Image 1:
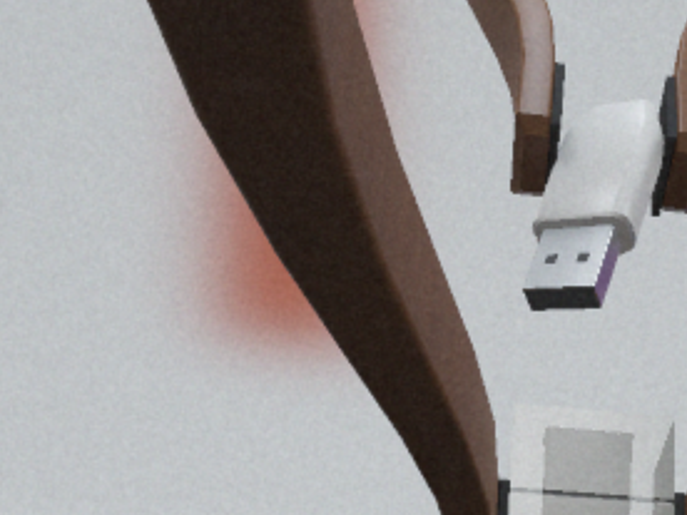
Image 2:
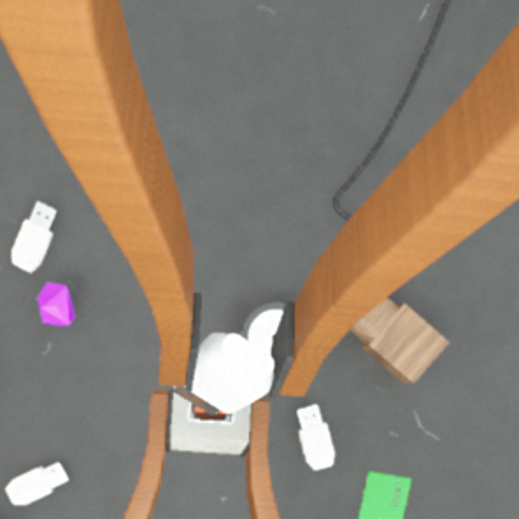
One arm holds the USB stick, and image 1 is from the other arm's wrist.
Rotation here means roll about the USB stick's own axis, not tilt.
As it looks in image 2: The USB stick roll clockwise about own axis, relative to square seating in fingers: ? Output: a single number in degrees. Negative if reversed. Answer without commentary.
+24
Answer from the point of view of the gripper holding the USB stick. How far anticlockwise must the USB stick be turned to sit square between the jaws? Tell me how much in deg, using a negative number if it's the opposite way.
+24
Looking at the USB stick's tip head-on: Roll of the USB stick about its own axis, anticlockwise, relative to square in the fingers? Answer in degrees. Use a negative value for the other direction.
+24
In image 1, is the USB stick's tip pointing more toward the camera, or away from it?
Toward
